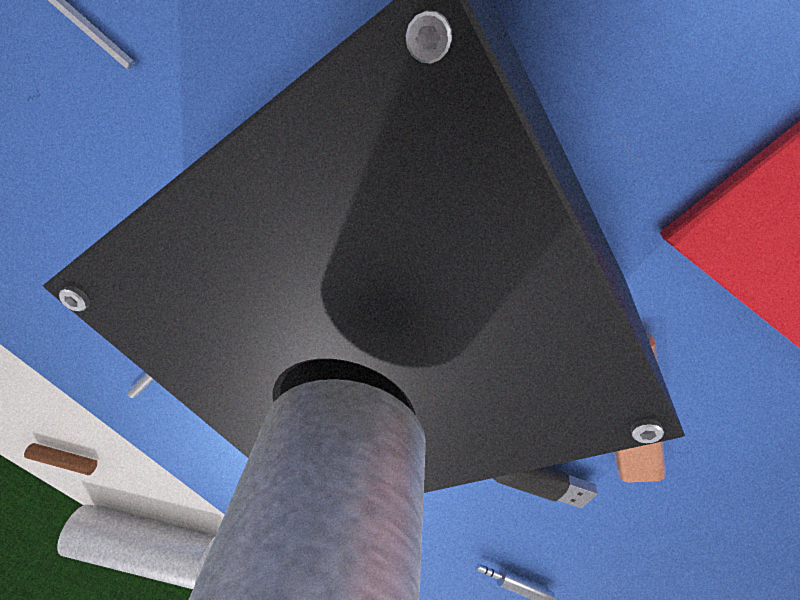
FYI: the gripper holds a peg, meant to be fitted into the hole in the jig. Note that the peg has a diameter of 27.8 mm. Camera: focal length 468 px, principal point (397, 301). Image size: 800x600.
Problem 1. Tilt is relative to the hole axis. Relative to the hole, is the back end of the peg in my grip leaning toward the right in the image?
Yes
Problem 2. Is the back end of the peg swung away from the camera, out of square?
No
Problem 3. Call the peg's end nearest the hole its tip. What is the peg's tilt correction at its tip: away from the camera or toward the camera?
The tip needs 5° toward the camera.
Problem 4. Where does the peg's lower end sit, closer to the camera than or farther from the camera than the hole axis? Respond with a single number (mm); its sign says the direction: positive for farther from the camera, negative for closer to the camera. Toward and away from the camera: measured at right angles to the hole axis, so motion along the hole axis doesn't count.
-13.8
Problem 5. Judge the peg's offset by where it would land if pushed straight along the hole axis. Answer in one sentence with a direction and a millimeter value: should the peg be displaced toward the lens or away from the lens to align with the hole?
It should be displaced 13.8 mm away from the lens.
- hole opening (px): (343, 412)
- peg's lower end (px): (344, 439)
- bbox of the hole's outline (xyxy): [278, 363, 410, 454]
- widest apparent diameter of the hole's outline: 136 px
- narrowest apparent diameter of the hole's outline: 85 px
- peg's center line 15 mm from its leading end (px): (326, 521)
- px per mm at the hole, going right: 4.6
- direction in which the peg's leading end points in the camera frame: [0.08, -0.55, 0.83]
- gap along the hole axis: 15.8 mm
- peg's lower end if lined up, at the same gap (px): (321, 477)
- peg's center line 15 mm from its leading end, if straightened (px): (318, 524)
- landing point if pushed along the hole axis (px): (365, 374)
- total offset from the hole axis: 13.9 mm
